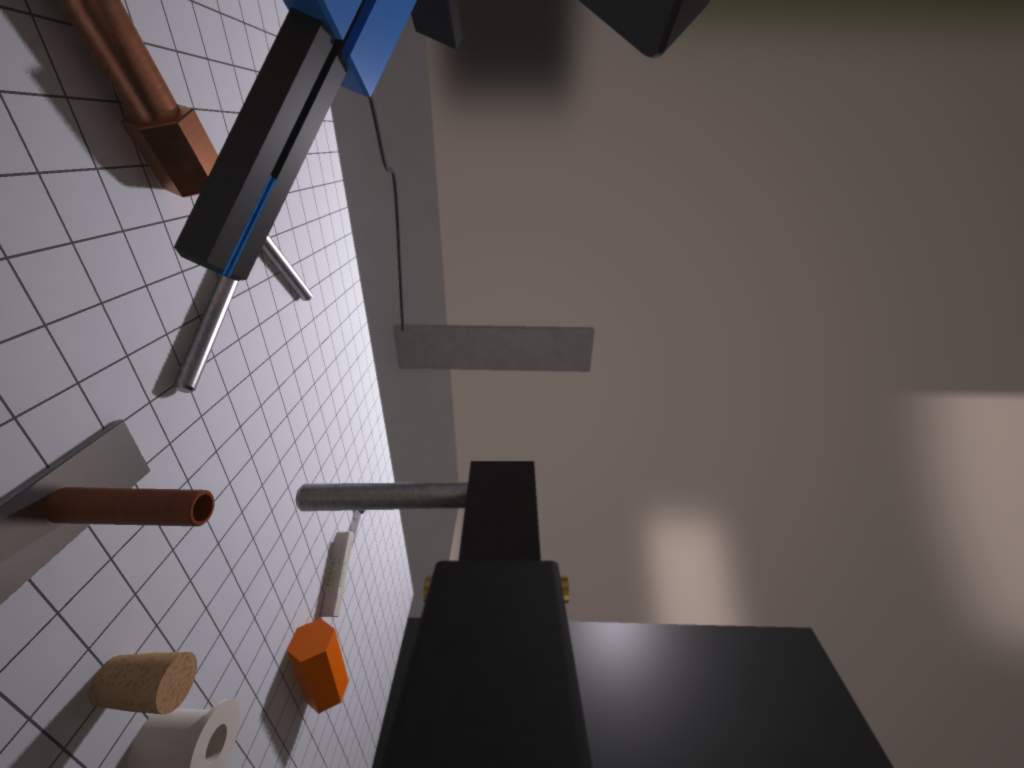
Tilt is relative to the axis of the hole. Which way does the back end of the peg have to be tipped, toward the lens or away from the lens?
Toward the lens

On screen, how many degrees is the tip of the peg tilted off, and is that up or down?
2°, down

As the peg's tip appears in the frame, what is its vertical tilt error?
Tip tilted down

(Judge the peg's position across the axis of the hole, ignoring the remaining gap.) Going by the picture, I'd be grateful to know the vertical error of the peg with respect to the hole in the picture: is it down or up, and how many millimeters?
Up, 3.4 mm

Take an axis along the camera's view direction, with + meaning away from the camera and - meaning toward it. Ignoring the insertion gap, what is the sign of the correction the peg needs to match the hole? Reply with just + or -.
+
